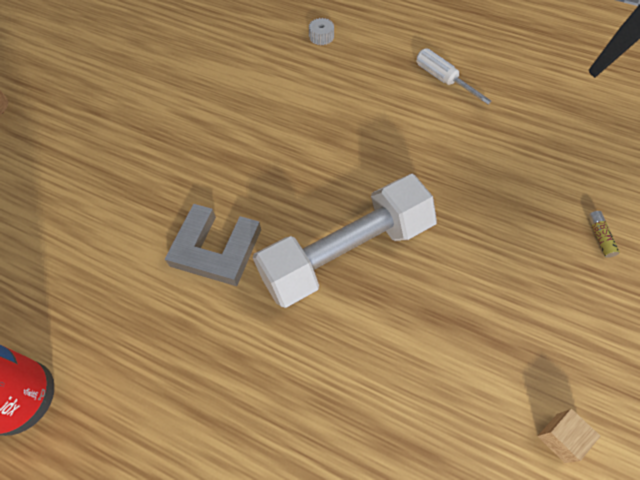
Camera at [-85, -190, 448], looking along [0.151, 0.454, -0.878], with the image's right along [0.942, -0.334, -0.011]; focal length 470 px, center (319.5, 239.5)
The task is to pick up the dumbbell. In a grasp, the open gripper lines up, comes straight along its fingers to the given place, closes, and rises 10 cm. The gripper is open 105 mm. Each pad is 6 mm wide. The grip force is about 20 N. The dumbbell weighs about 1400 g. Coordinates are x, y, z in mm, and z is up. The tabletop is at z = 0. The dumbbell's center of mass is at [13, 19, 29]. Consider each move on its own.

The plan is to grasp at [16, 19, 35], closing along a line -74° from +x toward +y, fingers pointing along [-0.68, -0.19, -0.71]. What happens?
It slips out of the fingers as they lift.

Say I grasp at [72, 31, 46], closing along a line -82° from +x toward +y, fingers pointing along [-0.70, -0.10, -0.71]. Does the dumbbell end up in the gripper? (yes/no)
no
